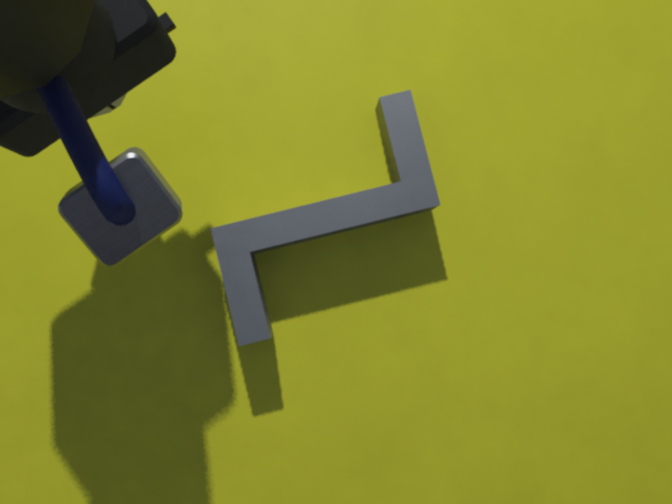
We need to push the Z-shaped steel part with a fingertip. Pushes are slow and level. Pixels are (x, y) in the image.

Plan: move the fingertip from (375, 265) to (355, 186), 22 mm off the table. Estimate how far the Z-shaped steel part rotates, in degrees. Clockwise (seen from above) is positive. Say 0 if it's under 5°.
-21
